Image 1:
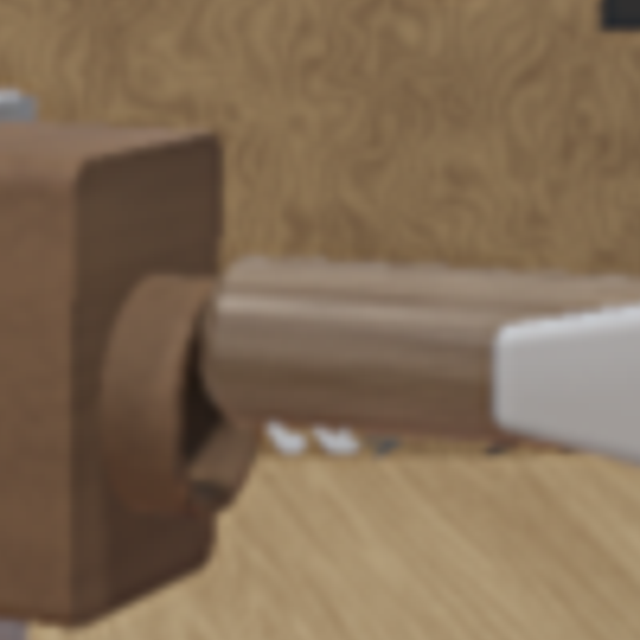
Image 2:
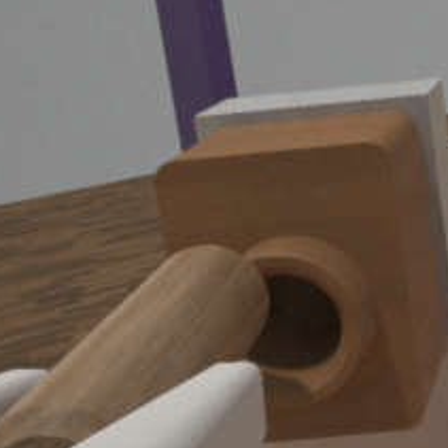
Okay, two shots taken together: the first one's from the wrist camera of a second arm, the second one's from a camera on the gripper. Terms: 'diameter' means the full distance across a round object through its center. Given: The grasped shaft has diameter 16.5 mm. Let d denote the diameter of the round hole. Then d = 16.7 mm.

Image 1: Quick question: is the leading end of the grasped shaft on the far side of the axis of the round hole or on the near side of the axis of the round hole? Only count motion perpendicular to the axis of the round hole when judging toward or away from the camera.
near side
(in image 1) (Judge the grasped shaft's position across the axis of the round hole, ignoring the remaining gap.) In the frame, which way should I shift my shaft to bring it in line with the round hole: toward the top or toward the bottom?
bottom
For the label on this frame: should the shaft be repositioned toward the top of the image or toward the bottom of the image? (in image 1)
Bottom
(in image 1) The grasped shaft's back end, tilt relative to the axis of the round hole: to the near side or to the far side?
far side
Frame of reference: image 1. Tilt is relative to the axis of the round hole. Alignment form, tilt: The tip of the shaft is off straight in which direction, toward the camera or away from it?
The tip is off straight by 4° toward the camera.
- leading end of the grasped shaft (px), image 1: (222, 338)
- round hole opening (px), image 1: (222, 400)
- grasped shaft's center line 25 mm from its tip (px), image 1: (472, 355)
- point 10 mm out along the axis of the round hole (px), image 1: (314, 409)
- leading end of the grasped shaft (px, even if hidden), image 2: (213, 296)
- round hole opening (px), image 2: (282, 332)
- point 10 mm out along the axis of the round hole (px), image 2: (260, 362)
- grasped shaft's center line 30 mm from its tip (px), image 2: (135, 390)
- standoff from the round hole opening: 3.2 mm
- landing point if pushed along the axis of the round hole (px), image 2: (221, 287)
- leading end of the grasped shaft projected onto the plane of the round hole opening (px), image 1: (192, 336)
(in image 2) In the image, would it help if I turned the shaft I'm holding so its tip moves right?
Yes
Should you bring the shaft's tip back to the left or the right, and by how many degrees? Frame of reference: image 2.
The right, 4°
